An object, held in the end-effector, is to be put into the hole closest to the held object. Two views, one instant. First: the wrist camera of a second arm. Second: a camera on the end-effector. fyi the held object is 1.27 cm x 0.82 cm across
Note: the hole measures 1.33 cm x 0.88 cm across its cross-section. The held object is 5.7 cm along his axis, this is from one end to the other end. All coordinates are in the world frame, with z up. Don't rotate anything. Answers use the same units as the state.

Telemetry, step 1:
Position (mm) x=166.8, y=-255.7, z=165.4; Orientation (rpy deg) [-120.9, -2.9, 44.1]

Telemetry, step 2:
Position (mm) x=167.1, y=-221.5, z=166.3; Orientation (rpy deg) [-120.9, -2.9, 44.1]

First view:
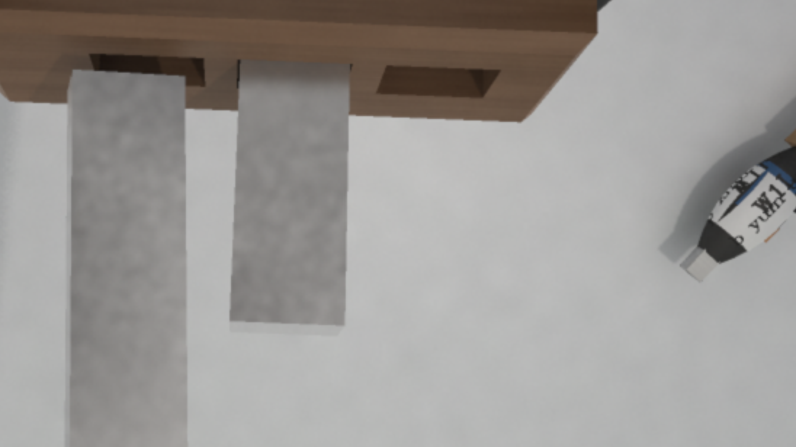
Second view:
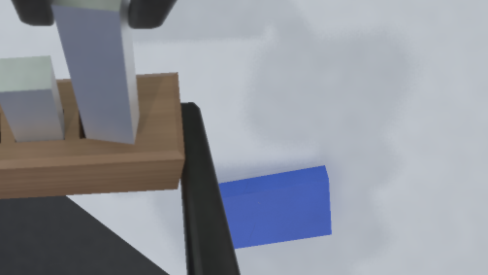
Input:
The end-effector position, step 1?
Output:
x=166.8, y=-255.7, z=165.4
